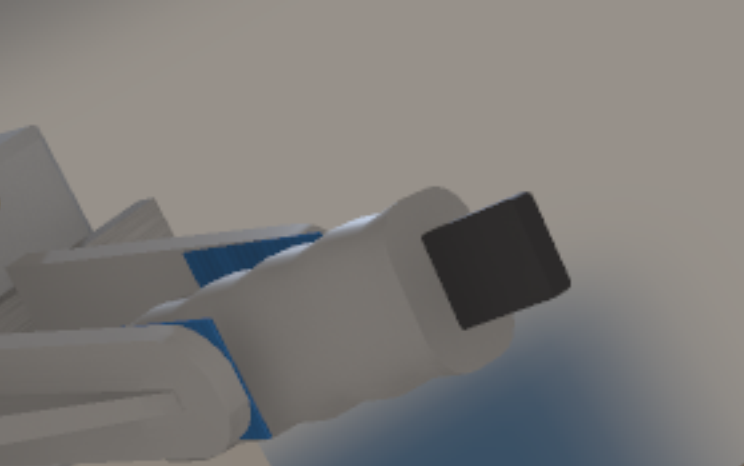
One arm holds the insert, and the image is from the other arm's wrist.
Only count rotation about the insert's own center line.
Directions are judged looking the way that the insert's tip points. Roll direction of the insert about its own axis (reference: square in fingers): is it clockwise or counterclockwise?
Counterclockwise
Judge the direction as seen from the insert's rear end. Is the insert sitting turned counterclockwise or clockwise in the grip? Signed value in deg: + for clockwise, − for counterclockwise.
-11.5
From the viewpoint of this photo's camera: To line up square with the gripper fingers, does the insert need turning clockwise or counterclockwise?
Counterclockwise
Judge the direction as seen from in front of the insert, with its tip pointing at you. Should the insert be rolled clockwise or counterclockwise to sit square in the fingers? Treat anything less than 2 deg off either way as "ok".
Counterclockwise
